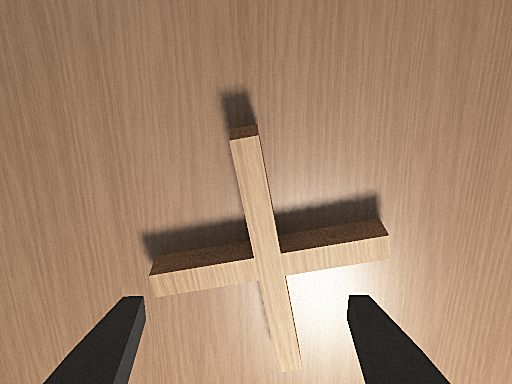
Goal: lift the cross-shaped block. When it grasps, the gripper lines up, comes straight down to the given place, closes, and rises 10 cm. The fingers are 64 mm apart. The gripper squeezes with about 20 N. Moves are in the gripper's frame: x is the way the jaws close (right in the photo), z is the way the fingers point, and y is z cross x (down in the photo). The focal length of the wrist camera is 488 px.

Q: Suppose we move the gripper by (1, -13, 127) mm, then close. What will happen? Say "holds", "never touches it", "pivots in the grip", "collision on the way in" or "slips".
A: never touches it

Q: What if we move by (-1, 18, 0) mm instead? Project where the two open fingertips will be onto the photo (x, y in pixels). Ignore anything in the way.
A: (147, 351) and (341, 350)
